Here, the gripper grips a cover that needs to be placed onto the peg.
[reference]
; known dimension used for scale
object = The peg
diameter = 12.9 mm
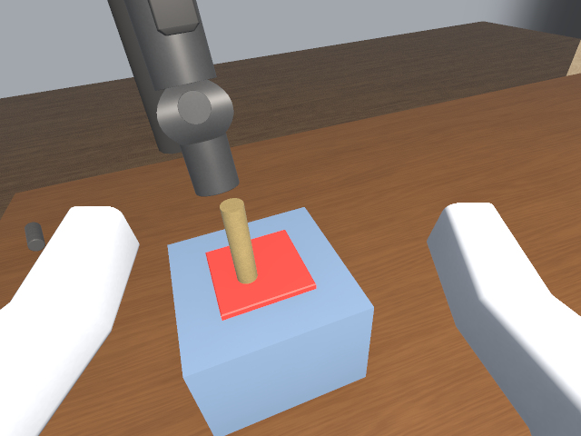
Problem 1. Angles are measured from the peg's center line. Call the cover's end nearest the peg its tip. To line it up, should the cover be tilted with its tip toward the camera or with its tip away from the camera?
Tilt it 15° with its tip away from the camera.

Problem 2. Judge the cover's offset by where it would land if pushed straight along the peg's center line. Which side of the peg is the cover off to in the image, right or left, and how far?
Left, 5 mm

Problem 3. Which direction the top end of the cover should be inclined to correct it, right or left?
It should be inclined to the right.

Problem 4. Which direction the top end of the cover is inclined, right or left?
It is inclined to the left.

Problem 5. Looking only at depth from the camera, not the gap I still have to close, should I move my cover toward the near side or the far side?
Toward the far side.

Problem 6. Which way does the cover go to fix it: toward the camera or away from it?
Away from the camera, 5 mm.

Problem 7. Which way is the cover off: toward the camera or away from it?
Toward the camera, 5 mm.
